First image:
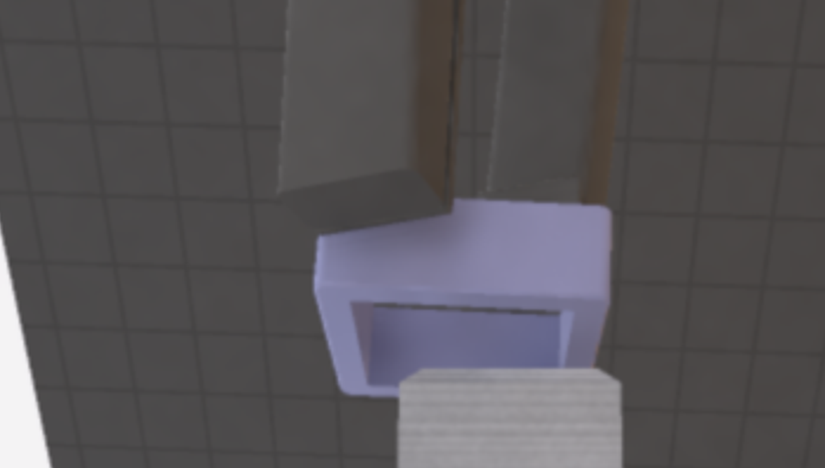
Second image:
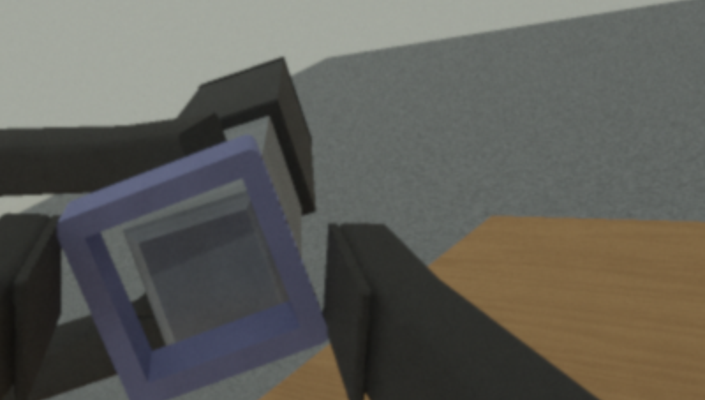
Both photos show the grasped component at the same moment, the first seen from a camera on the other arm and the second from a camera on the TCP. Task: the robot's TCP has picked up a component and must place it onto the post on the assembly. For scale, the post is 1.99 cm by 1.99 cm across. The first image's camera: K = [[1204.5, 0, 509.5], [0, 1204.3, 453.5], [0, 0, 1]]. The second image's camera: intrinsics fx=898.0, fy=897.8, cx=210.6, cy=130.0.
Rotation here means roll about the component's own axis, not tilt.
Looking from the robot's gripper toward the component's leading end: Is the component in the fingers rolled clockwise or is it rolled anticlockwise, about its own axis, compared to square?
anticlockwise

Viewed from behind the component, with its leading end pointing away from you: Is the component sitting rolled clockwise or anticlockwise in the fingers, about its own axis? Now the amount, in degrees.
23° anticlockwise

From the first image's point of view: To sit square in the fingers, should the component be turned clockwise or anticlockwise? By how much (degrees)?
23° anticlockwise
